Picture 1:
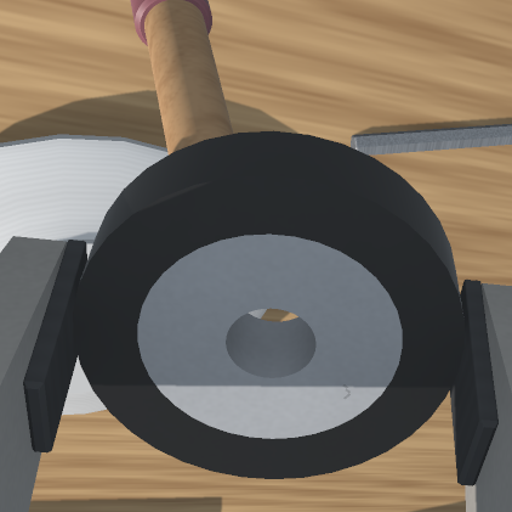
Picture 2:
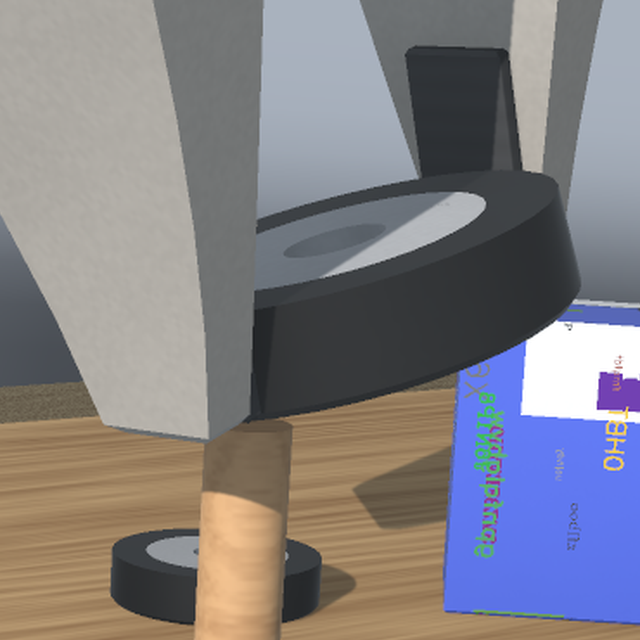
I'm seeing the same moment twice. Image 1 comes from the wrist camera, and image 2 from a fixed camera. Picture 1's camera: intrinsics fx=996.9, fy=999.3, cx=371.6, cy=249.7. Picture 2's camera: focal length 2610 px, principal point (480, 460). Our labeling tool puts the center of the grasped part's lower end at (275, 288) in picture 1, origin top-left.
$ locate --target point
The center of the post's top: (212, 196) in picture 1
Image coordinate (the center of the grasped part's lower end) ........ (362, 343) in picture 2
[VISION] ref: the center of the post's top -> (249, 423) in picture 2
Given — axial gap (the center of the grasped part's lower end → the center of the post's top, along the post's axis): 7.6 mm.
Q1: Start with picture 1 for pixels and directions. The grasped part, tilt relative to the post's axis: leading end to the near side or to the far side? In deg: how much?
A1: far side, 15 deg
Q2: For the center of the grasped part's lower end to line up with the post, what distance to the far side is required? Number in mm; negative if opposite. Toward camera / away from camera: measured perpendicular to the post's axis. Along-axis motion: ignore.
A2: -8
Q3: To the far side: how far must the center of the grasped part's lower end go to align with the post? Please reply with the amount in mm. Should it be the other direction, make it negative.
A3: -8
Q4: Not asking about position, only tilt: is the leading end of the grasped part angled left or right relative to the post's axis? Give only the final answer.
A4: right
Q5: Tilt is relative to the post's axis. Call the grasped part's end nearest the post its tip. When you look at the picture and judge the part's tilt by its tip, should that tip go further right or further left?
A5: The tip should go further left.
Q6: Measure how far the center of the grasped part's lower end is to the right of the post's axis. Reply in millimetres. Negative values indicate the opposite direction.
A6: 4
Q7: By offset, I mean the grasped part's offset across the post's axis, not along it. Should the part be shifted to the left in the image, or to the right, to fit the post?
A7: It should be shifted to the left.
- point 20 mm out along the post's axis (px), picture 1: (245, 343)
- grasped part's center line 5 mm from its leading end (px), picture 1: (273, 317)
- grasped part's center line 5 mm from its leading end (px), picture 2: (347, 288)
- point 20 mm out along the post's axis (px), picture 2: (261, 192)
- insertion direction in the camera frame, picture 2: [-0.07, 0.98, 0.20]
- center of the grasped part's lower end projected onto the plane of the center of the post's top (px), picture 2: (356, 429)
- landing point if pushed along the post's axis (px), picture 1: (262, 238)
